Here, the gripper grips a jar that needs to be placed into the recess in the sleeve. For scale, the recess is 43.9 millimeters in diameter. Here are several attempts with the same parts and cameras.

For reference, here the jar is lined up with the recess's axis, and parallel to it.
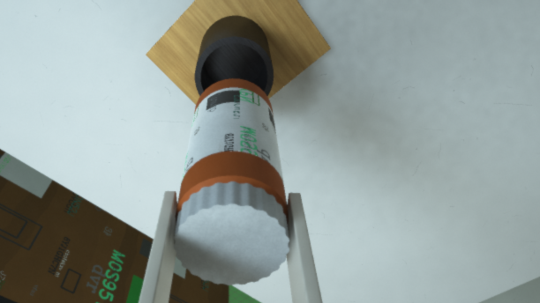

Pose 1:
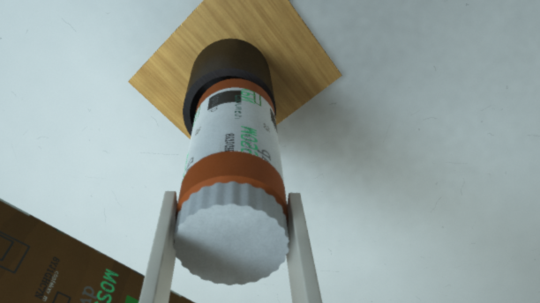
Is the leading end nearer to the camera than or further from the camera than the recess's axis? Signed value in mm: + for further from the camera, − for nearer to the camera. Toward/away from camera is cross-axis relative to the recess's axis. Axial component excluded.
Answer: -0.3
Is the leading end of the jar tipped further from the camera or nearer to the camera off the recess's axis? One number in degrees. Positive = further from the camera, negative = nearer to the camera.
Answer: 0
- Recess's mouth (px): (229, 115)
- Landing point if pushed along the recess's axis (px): (235, 114)
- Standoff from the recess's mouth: 1.2 mm

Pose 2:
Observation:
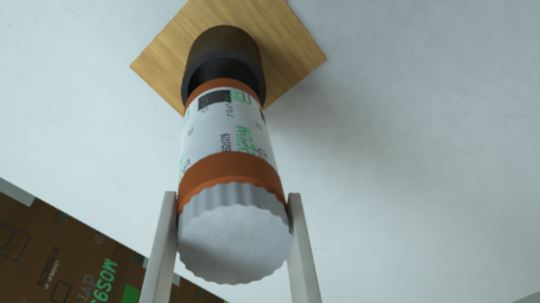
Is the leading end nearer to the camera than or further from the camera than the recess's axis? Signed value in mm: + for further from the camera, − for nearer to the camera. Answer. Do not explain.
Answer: -0.3
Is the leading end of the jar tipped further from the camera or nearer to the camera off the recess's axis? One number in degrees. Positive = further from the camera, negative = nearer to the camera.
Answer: 0
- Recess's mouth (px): (223, 94)
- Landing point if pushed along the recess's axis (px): (223, 93)
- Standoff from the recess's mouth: 27.9 mm
